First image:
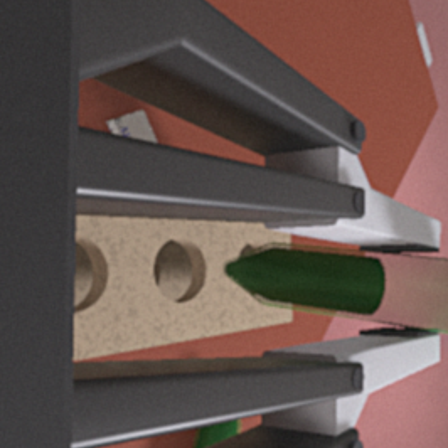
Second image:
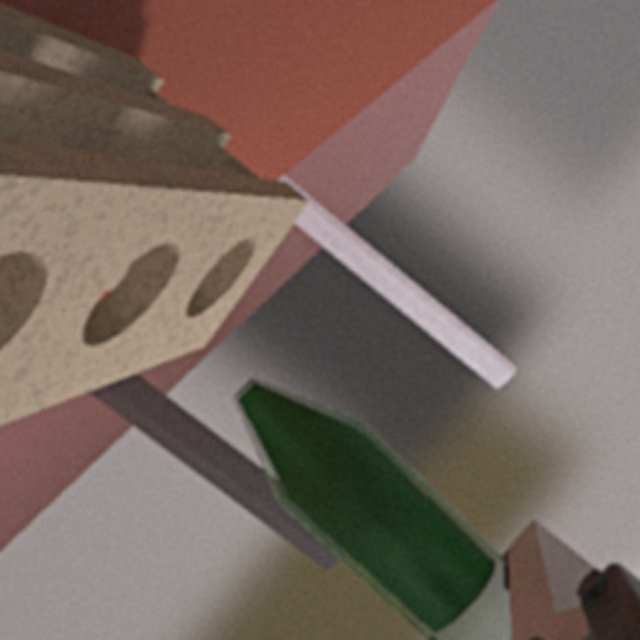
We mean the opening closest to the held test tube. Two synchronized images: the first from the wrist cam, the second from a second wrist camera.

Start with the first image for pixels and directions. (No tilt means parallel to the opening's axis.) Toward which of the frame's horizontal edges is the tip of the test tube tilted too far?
Toward the top edge

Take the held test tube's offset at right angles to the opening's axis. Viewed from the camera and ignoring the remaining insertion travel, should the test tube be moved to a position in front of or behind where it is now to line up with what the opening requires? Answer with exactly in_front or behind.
behind

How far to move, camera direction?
4 mm away from the camera.
